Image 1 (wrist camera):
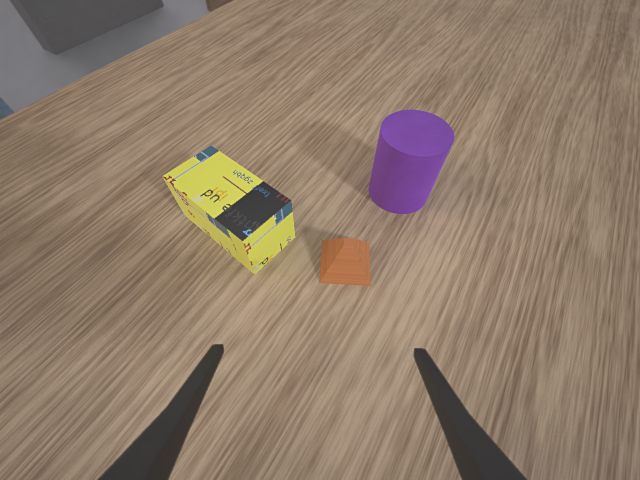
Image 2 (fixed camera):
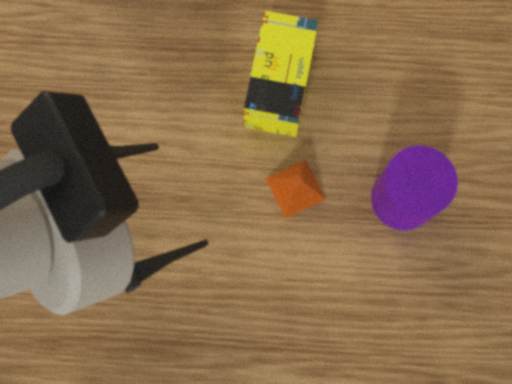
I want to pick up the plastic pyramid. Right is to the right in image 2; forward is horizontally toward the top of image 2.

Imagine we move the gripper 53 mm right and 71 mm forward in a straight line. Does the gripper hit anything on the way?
No.
